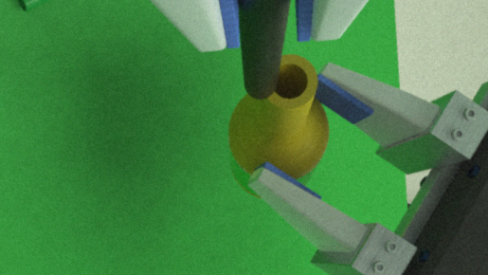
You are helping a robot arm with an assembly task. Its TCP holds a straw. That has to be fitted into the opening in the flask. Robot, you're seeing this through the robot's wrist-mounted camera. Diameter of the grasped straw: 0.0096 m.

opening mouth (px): (289,81)
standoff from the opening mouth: 4.9 mm
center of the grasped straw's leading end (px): (260,82)
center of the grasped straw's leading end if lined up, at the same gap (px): (291,74)
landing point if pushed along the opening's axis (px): (260,89)
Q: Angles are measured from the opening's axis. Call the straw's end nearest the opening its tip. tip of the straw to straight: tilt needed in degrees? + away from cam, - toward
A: -9°
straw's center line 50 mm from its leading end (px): (262,29)
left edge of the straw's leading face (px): (244,80)
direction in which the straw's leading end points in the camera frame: [0.09, -0.08, 0.99]
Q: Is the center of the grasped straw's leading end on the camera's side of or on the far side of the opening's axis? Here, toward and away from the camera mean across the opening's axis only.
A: camera's side
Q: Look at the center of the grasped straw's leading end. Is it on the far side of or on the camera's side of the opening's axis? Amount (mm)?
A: camera's side, 3.5 mm
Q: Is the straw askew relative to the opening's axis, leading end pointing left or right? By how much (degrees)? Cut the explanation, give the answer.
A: 0°
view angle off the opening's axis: 22°
